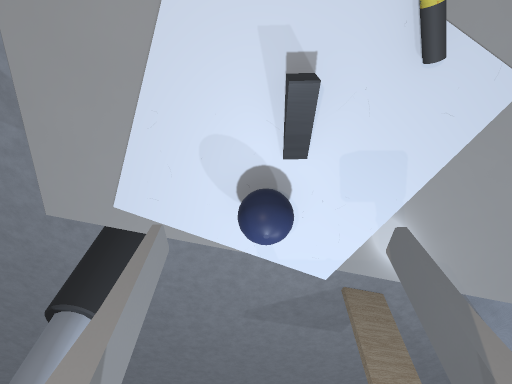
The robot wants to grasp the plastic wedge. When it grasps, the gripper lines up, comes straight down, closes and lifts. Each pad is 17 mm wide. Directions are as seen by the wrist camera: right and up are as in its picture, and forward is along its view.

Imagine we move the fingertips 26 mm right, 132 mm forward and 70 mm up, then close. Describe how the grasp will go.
It's held firmly, and lifts cleanly.

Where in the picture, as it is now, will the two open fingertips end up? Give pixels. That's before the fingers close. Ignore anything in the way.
(239, 140) and (347, 141)

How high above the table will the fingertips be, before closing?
8 mm

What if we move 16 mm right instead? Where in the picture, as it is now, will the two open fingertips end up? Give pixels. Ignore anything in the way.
(201, 236) and (425, 238)

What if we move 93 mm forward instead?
(205, 217) and (332, 218)

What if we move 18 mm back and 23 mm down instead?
(150, 303) and (414, 306)

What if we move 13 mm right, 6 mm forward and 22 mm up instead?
(196, 189) and (409, 191)
